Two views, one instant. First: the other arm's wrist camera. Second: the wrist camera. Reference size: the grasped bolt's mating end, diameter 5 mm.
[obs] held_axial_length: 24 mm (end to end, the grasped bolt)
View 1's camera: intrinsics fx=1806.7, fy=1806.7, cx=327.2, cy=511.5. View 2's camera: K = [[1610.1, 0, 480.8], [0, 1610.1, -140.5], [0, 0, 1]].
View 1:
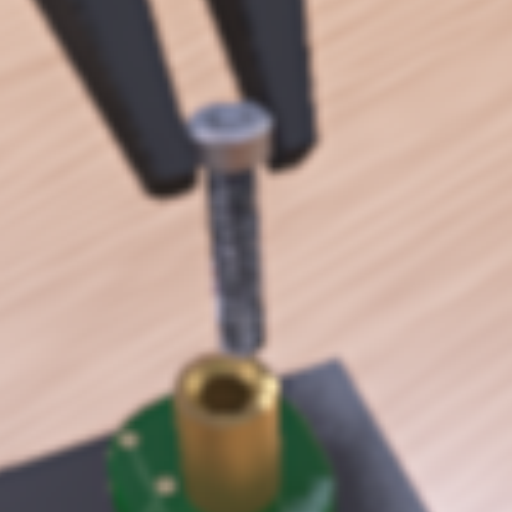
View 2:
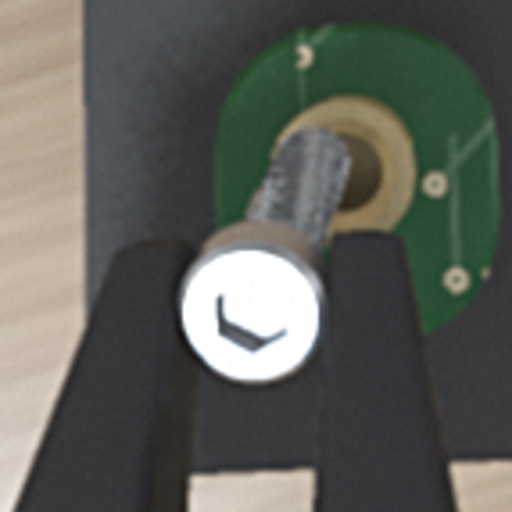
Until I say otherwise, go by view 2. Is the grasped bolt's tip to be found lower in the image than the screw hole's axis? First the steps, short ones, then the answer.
Leading end at [313, 160], screw hole at [342, 174]
Gap along the axis ≈ 7.1 mm
Pushed straight in, it lands at [318, 153]
Its miss has a component of 20.5 px toward the top of the picture
Scale that way ≈ 14.34 px/mm
Offset = 20.5 / 14.34 = 1.4 mm
So: No
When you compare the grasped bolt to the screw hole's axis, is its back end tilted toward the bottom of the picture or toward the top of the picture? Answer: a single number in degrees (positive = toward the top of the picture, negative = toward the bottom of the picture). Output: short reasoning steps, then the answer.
Leading end at [313, 160]
20 mm back along its center line: [262, 286]
If it were straight, that would be at [292, 185]
The difference has a component of 102.1 px toward the bottom of the picture
At about 18.85 px/mm, that's 102.1 / 18.85 = 5.4 mm
Its back end leans asin(5.4 / 20) = 16° that way, so its leading end points toward the top of the picture
So: -16
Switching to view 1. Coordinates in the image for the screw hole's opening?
[224, 387]
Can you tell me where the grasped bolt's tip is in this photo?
[242, 344]
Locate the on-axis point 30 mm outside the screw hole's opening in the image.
[207, 162]
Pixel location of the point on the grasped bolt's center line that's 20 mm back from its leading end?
[229, 155]
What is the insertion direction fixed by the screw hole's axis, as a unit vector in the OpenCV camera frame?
[0.00, 0.59, 0.80]
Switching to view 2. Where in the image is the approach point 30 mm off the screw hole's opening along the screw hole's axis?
[321, 217]
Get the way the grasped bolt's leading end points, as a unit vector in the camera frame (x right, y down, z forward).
[0.03, -0.16, 0.99]
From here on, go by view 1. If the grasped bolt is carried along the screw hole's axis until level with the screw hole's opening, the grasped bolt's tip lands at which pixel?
[245, 392]
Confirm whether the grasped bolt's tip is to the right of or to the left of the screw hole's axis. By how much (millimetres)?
Right, 2.1 mm
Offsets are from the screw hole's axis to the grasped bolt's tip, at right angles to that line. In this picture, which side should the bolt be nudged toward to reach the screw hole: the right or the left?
It should be nudged toward the left.
